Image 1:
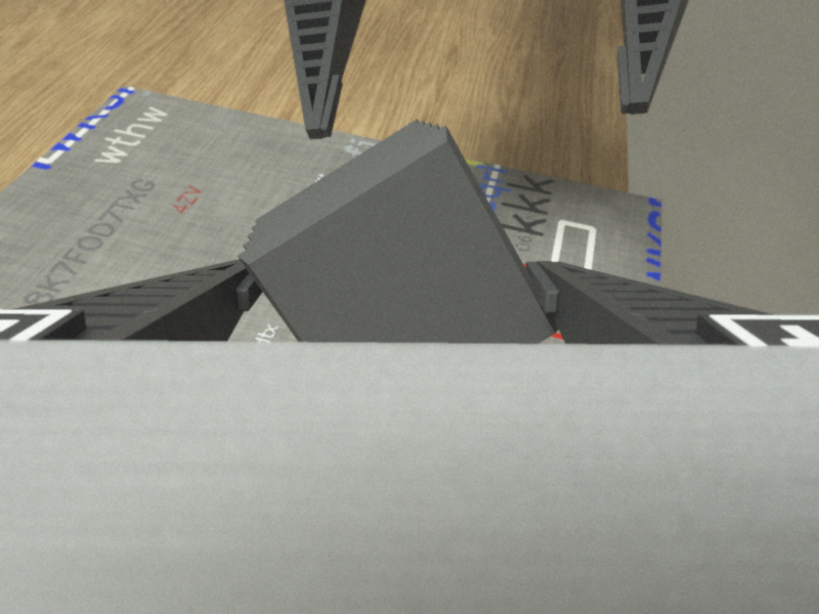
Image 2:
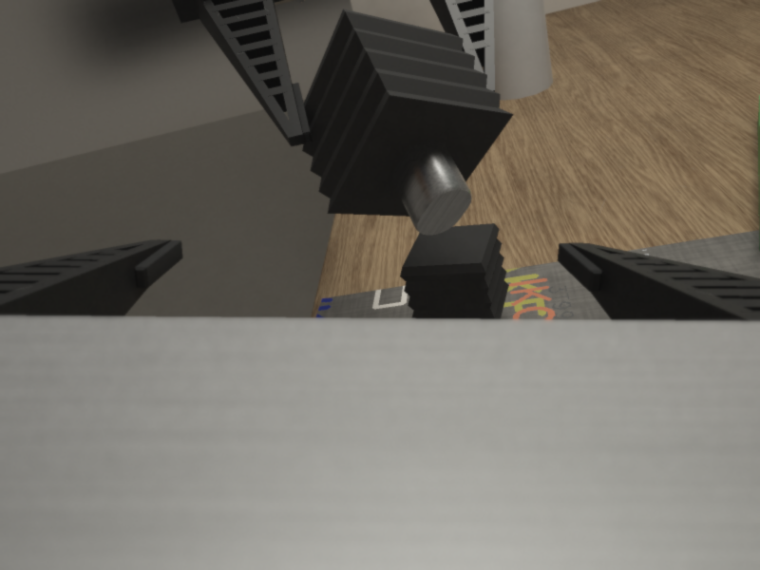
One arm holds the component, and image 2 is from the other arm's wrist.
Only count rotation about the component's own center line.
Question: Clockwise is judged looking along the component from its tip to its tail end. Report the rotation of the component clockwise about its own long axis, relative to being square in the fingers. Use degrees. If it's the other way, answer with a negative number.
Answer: 31
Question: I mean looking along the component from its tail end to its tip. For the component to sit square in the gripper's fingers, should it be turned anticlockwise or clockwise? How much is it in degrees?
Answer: 31° clockwise
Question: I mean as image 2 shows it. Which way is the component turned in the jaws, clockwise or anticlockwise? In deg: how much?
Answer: 31° clockwise
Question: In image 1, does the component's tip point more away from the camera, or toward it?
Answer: away
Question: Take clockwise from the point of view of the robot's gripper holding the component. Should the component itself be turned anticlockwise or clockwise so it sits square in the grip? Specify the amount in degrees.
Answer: 31° clockwise
